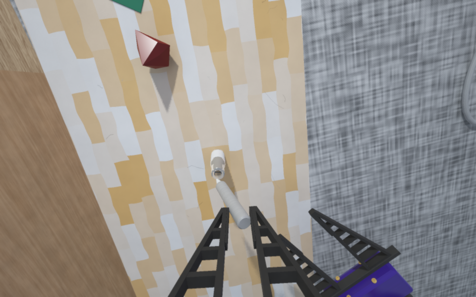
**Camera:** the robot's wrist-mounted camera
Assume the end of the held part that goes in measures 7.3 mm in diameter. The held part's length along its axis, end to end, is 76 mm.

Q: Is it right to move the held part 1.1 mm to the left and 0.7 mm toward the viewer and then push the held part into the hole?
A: No. That move goes the wrong way. Swing the held part's tail end 14° to the left, pivoting on its leading end. Shift the held part 1.1 mm to the right and 0.7 mm toward the viewer. Then guide it straight in.
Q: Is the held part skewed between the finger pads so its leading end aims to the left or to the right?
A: Left
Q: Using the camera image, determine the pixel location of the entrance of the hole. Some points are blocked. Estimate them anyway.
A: (217, 173)
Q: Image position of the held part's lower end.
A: (216, 179)
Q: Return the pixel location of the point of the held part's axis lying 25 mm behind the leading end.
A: (223, 190)
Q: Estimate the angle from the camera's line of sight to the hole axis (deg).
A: 24
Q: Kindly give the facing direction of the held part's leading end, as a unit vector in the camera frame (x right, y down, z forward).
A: [-0.36, -0.26, 0.90]
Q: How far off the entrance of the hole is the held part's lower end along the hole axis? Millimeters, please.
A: Hard to tell at this size: about 6 to 29 mm. A closer look would settle it.
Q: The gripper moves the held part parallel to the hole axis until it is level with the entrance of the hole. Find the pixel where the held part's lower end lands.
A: (216, 174)
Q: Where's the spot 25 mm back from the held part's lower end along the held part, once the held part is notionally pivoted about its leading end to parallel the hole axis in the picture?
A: (216, 191)
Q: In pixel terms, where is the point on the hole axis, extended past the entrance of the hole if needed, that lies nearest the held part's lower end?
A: (218, 178)
